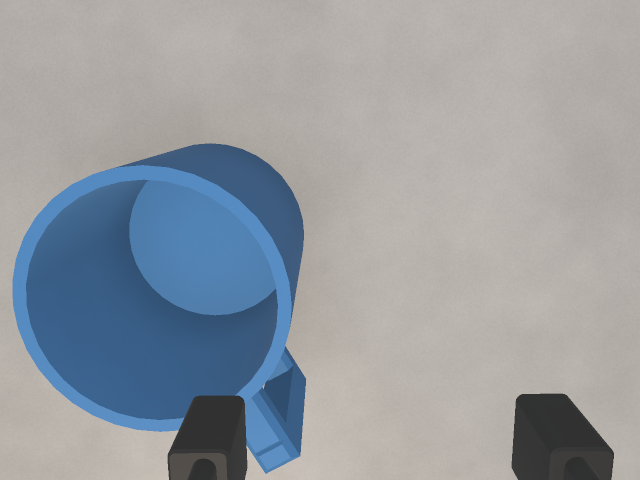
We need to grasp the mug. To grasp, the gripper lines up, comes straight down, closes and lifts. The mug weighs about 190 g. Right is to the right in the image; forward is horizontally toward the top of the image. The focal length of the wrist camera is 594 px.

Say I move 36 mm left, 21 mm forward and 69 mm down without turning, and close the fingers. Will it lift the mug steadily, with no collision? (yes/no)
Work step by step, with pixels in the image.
Open fingertips: [156, 252] and [330, 250]
Their height above the table: 50 mm
Way in: clear.
The fingers overlap it by 35 mm from their tips.
Width at the pads: 6 mm
Once gripped, the pads press on it about 10° from head-on.
Weight: about 190 g
Center of mass: [203, 273], 32 mm horizontally from the middle of where it's gripped
The pads can hold that.
Answer: yes
